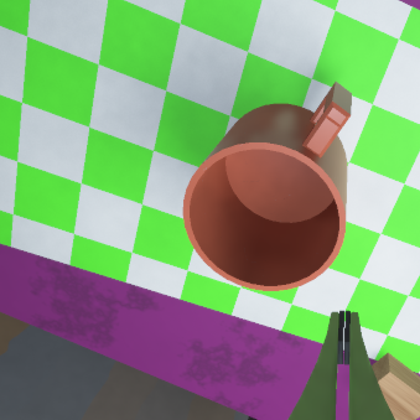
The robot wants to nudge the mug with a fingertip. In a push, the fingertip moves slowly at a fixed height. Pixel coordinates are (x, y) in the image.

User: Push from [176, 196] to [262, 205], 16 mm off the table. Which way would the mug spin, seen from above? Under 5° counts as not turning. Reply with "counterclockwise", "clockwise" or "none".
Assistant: counterclockwise
